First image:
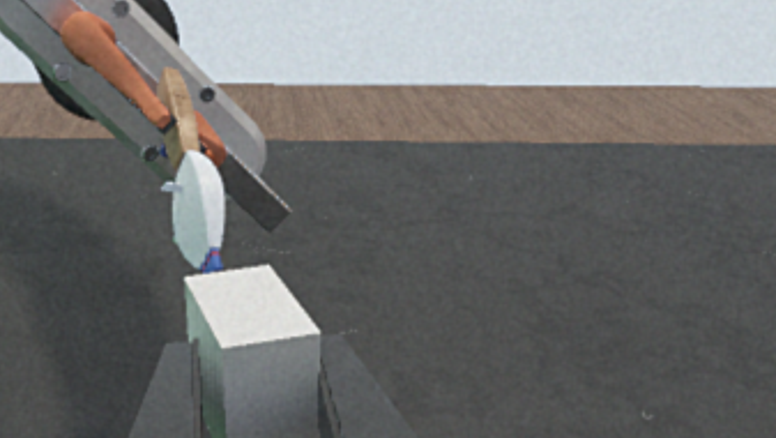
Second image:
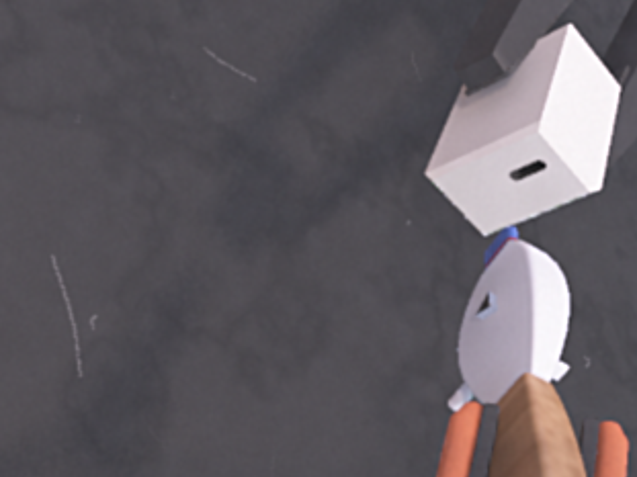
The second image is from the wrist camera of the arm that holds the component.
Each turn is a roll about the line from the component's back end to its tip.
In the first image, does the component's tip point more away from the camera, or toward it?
toward
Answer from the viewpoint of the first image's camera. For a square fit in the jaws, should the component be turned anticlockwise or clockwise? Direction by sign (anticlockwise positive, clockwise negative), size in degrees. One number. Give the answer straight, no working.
-29
